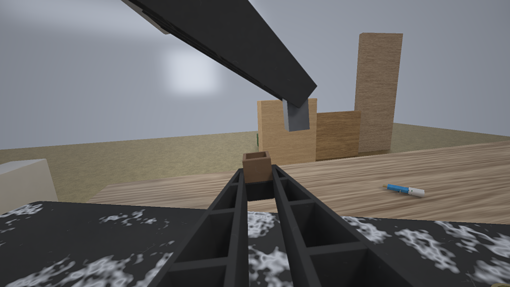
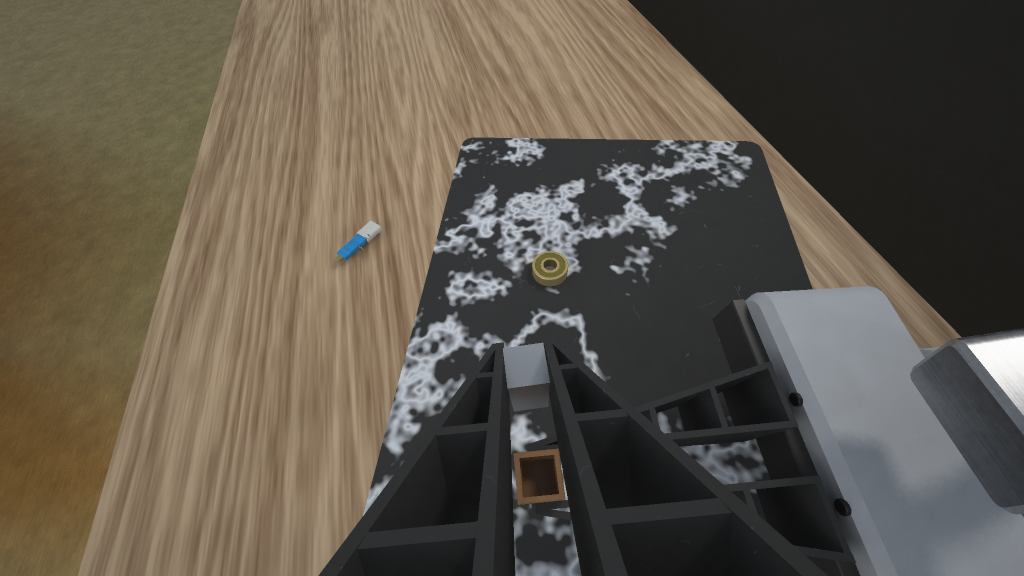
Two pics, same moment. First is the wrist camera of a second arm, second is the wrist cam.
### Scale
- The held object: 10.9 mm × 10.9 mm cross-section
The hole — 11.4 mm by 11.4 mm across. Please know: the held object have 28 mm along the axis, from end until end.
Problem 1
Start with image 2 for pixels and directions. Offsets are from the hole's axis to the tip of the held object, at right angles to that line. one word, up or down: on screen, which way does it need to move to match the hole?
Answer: down
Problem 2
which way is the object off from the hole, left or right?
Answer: left
